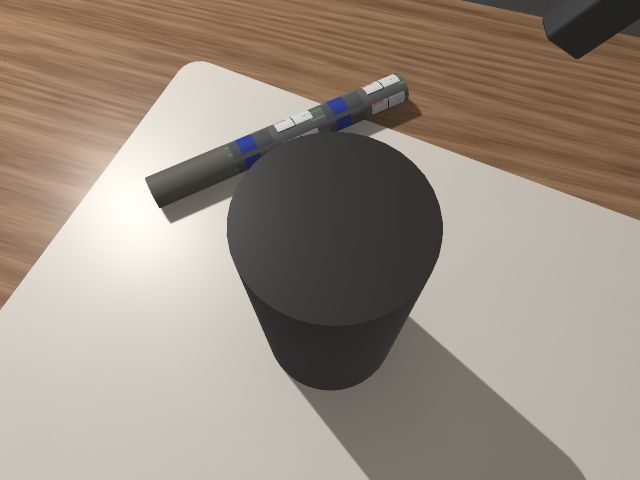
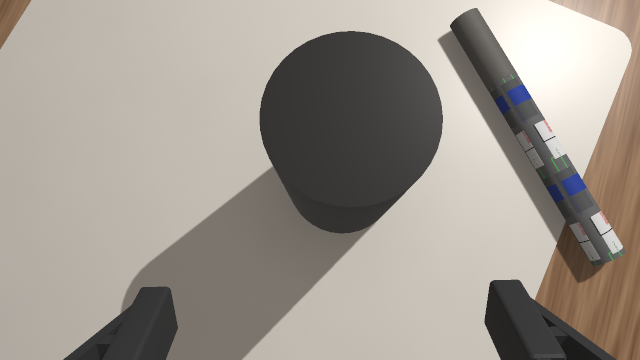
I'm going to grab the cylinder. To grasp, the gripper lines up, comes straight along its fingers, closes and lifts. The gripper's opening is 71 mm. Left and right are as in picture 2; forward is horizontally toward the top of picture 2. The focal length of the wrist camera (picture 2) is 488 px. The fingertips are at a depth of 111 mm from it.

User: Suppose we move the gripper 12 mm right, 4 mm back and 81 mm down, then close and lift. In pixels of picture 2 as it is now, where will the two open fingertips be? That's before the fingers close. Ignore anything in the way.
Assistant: (270, 301) and (453, 298)

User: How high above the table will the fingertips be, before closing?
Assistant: 53 mm

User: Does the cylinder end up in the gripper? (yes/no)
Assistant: no
